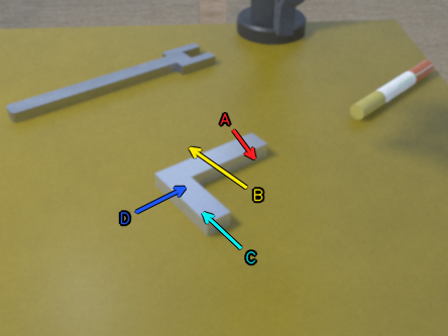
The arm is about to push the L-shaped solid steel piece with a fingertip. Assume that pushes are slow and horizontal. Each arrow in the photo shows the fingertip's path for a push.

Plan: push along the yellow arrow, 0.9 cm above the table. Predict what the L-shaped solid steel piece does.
It slides, and turns counterclockwise by about 35° (seen from above).

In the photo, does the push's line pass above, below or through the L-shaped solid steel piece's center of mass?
Above it

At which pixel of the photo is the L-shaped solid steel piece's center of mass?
[208, 177]

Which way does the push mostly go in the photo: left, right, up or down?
left

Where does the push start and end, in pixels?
From [245, 187] to [190, 148]
